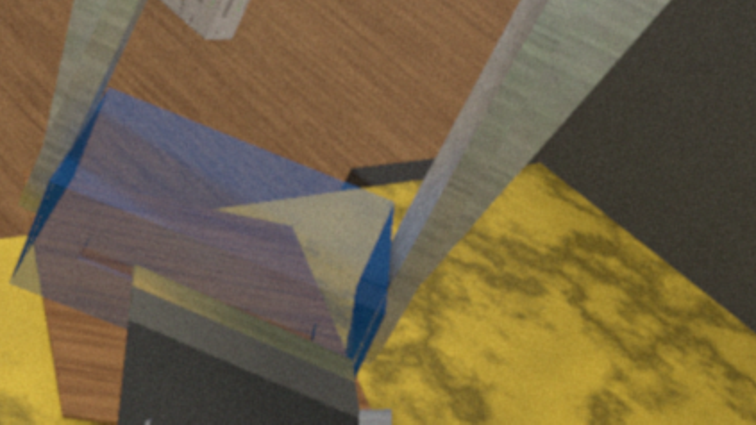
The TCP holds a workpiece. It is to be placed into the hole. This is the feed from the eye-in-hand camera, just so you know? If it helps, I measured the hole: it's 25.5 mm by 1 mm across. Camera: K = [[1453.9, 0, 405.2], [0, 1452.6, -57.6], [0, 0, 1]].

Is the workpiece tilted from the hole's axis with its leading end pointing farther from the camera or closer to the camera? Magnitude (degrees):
Closer, 1°
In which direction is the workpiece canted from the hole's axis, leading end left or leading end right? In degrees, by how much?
Left, 9°
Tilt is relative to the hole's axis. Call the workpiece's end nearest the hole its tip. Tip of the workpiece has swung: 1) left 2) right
1
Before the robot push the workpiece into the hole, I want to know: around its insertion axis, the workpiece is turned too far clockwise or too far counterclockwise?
Too far clockwise
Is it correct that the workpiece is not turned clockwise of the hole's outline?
No
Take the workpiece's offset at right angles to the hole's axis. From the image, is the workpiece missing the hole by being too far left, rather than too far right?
No
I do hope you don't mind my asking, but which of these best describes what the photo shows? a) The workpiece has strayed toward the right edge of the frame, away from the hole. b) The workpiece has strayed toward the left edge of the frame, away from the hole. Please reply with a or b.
a
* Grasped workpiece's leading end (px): (244, 314)
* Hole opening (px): (197, 298)
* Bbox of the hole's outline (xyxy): [80, 249, 312, 347]
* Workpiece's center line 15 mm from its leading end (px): (247, 403)
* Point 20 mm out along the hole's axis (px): (160, 407)
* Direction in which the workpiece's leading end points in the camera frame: [-0.12, -0.30, 0.95]
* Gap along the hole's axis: 2.1 mm
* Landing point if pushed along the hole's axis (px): (247, 304)
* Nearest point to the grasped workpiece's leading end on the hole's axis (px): (193, 308)
